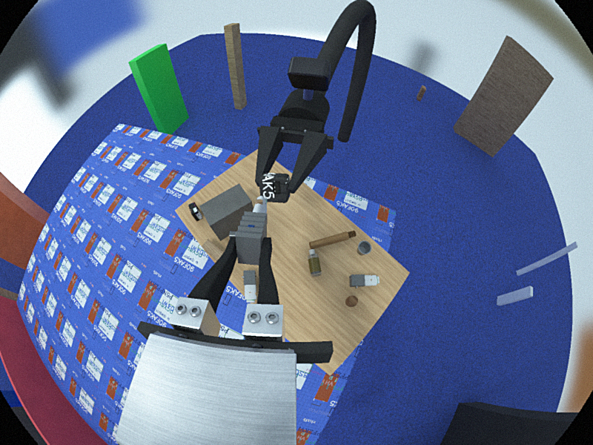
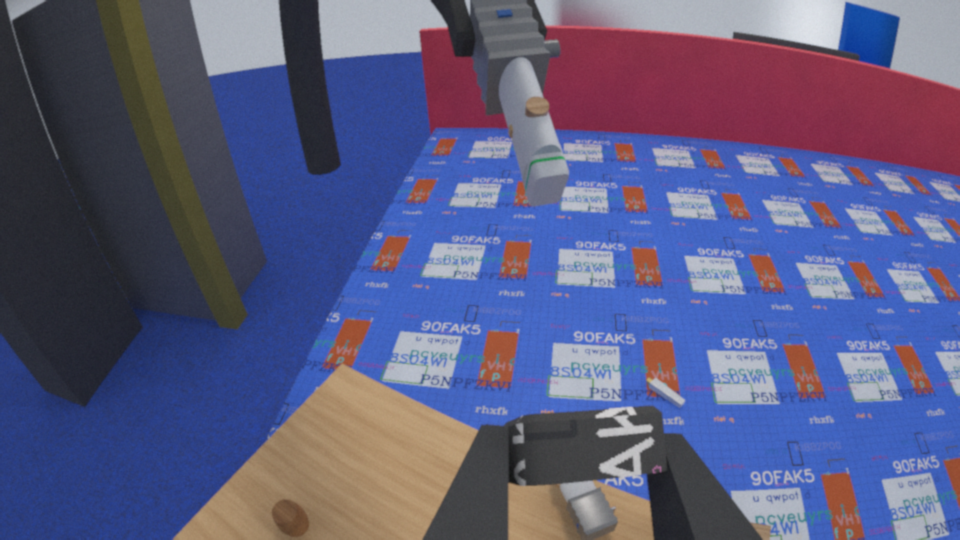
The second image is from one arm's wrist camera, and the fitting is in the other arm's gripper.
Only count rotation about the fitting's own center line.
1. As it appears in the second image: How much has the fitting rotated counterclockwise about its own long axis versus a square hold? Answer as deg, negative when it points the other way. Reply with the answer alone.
6
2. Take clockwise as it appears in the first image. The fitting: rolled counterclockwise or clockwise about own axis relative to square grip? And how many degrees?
Clockwise, 6 degrees
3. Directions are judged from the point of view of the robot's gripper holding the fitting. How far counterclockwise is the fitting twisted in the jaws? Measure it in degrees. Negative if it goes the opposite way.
-6
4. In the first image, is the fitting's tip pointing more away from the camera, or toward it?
Away
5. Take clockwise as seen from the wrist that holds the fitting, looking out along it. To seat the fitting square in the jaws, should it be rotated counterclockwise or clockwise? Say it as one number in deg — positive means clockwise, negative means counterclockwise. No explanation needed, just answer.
-6
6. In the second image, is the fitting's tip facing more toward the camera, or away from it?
Toward
